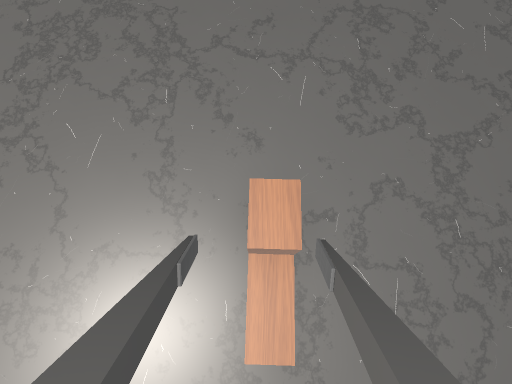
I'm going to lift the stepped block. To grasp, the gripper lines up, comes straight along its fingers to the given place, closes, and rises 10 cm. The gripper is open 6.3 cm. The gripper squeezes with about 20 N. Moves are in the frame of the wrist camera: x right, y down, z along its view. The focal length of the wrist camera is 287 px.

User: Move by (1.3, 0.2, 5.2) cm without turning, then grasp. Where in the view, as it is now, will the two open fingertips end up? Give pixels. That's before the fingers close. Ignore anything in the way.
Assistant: (230, 232) and (318, 235)

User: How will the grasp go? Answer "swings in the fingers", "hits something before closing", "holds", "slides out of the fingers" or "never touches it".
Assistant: never touches it

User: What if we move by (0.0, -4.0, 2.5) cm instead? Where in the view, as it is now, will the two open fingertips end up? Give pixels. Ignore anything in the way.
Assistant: (205, 172) and (307, 175)

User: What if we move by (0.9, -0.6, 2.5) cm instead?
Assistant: (219, 227) and (321, 230)

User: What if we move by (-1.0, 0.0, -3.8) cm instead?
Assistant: (154, 260) and (311, 265)

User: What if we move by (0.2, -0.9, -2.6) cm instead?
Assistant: (190, 234) and (332, 239)

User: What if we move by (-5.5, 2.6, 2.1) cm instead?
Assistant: (114, 280) and (217, 283)

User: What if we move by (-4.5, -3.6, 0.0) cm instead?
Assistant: (113, 176) and (230, 179)

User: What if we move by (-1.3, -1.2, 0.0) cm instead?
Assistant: (172, 221) and (290, 225)
